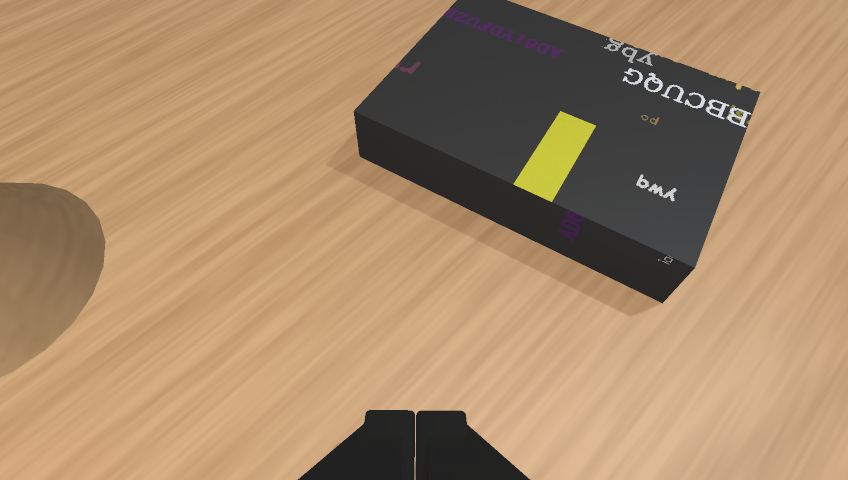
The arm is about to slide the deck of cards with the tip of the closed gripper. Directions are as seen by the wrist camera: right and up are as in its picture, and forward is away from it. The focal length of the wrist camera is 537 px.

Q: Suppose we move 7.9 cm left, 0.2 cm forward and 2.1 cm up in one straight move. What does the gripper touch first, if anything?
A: Nothing
